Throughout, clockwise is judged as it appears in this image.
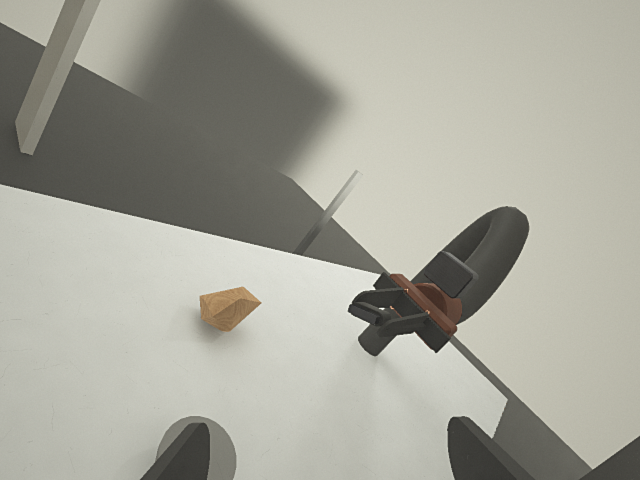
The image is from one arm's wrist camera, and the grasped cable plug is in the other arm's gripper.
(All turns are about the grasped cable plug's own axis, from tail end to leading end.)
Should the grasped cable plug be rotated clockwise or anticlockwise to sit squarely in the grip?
clockwise
